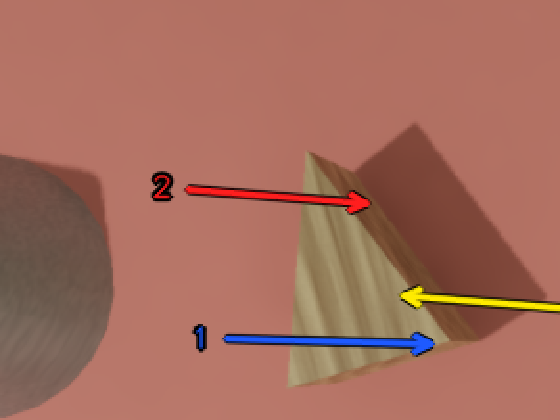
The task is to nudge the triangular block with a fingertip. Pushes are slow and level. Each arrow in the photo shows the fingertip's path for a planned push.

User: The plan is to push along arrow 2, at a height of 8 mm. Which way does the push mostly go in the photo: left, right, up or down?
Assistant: right

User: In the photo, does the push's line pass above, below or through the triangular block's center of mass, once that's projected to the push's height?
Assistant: Above it

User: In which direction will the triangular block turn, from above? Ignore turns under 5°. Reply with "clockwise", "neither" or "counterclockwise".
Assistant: clockwise
